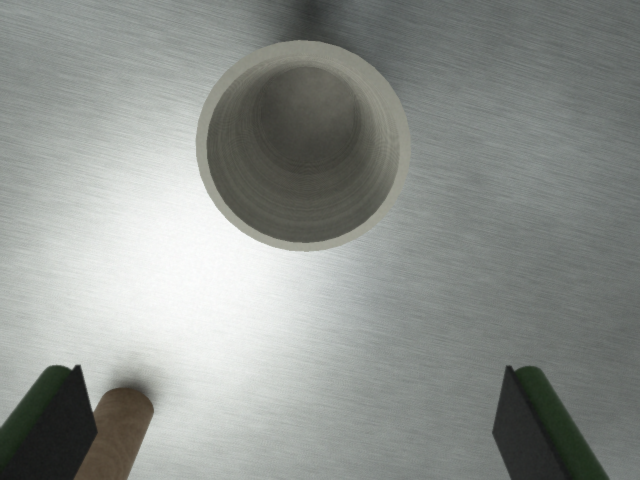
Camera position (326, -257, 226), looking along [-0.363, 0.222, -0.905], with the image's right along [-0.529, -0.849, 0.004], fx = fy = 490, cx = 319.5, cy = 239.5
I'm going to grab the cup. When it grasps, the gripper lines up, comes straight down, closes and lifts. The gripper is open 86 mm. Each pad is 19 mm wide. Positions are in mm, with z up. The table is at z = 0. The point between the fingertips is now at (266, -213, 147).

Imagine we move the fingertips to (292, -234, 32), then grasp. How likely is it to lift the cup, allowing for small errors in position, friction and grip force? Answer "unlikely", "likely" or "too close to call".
likely

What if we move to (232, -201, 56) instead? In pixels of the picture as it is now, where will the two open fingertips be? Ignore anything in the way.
(218, 305) and (428, 305)
